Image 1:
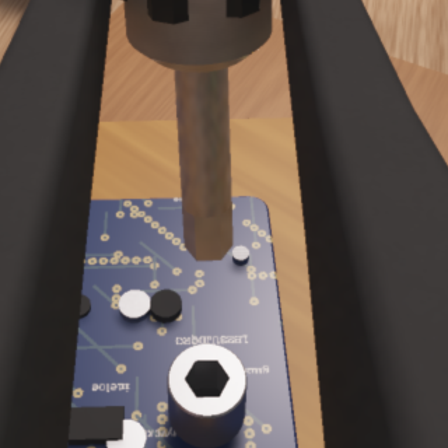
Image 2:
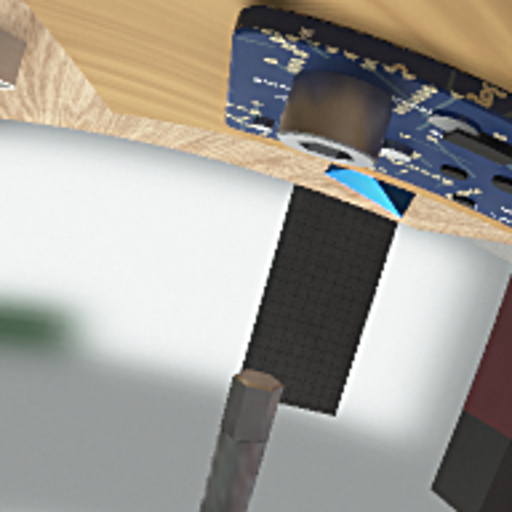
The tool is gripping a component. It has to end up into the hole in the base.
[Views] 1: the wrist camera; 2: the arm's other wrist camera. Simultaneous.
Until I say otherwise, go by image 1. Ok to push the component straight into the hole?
No. Swing the component's back end 2 degrees right and 9 degrees toward the camera, pivoting on its leading end. Then slide it straight in.
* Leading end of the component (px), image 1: [208, 247]
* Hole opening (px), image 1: [207, 378]
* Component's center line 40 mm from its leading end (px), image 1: [199, 42]
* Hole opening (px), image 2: [326, 150]
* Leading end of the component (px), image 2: [259, 378]
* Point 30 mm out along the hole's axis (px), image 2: [274, 326]
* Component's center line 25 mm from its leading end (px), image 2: [224, 505]
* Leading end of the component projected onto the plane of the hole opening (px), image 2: [326, 150]
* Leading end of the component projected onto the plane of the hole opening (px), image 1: [207, 379]
